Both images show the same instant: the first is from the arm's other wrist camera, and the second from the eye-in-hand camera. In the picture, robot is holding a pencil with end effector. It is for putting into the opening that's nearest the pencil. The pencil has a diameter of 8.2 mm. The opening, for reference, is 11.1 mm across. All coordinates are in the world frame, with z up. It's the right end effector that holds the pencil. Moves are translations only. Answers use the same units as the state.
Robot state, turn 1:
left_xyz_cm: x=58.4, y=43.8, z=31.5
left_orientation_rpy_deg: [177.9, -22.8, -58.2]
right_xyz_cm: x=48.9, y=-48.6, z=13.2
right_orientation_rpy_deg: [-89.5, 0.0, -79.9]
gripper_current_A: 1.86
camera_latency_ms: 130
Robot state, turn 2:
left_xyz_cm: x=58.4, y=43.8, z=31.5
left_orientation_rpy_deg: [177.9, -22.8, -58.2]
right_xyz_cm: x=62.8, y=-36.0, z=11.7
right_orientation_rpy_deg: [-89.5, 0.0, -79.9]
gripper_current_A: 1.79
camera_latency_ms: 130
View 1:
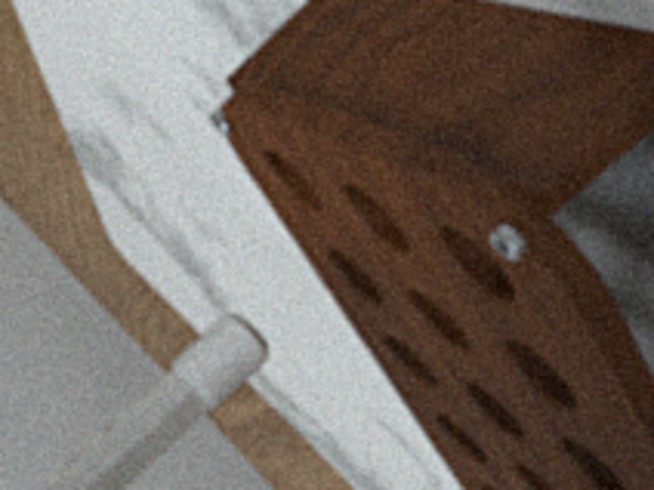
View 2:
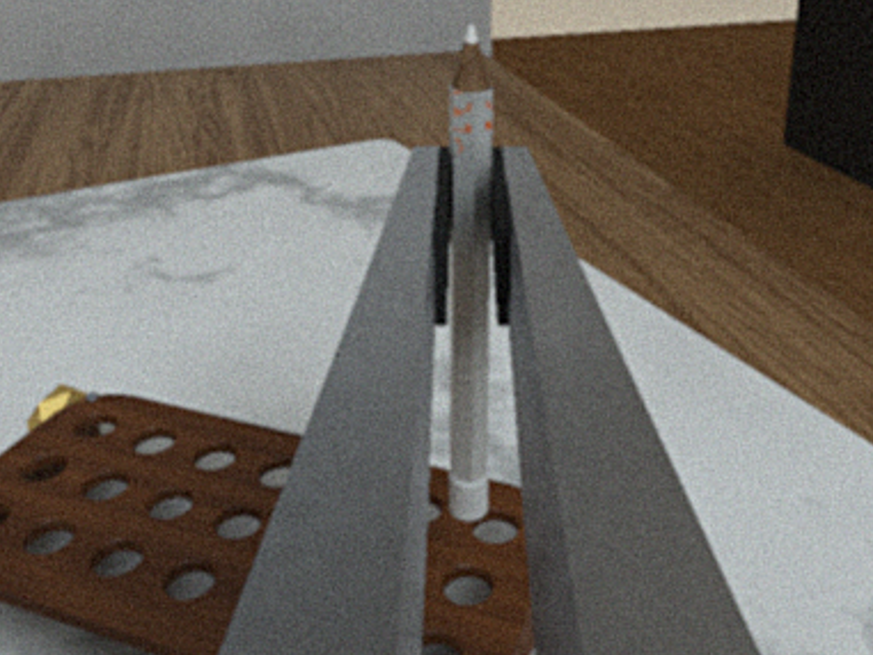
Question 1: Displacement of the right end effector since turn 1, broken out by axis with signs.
x=13.9, y=12.6, z=-1.5
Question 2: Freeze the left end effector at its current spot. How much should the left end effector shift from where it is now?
x=0.0, y=0.0, z=0.0
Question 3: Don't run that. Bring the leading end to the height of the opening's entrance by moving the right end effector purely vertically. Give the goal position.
x=62.8, y=-36.0, z=9.7
